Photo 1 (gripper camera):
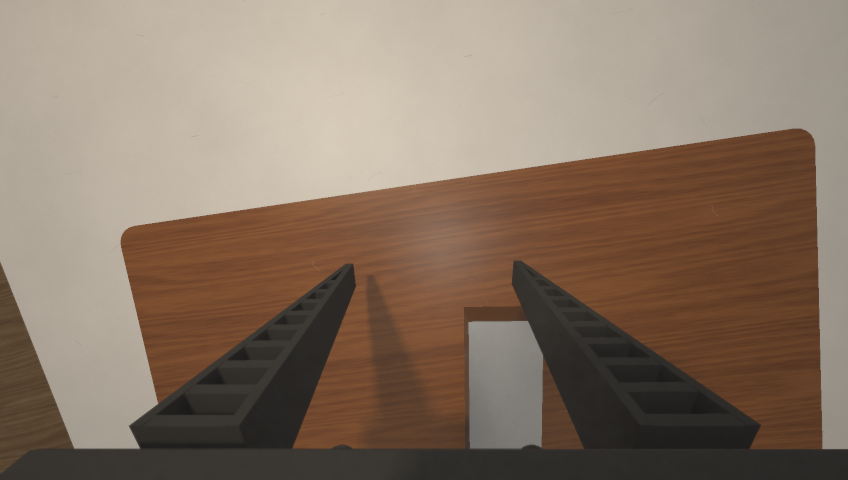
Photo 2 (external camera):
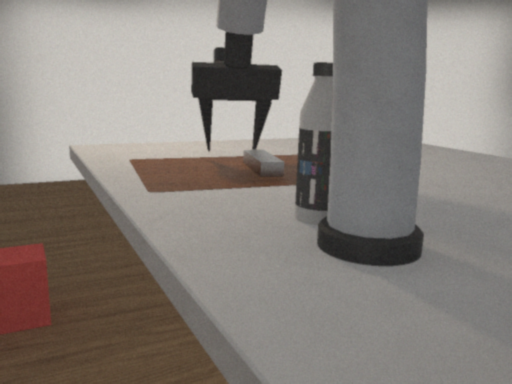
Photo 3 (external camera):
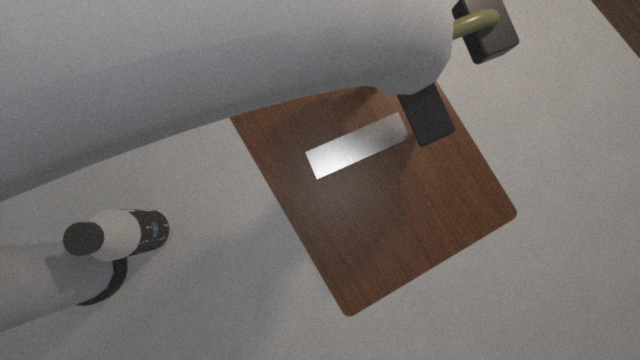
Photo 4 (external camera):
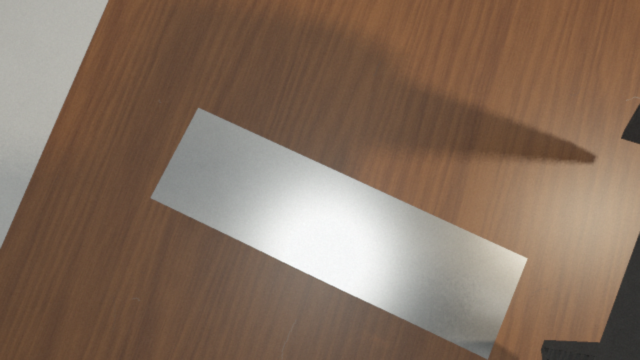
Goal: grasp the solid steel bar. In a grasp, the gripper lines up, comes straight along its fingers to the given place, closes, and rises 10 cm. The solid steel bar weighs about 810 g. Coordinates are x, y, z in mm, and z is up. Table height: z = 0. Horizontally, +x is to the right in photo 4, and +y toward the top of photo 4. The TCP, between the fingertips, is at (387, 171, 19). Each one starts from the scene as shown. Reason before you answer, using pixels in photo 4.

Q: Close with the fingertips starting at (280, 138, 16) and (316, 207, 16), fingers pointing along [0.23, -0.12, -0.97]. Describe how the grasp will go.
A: Open fingertips: (295, 338) and (395, 143)
Their height above the table: 16 mm
Way in: clear.
The fingers overlap it by 9 mm from their tips.
Width at the pads: 36 mm
Once gripped, the pads press on it head-on.
Weight: about 810 g
Center of mass: (335, 229)
The pads can hold that.
Answer: It's held firmly, and lifts cleanly.

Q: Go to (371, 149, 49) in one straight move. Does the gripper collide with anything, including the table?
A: Path of the gripper's tip: (603, 243) to (614, 317)
Height above the table: 19 mm to 49 mm
Nothing is in the way.
Answer: No.

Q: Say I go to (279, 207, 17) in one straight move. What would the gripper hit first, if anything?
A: Path of the gripper's tip: (603, 243) to (294, 144)
Height above the table: 19 mm to 17 mm
After 16 mm, a finger hits the solid steel bar at (496, 331).
Answer: The solid steel bar
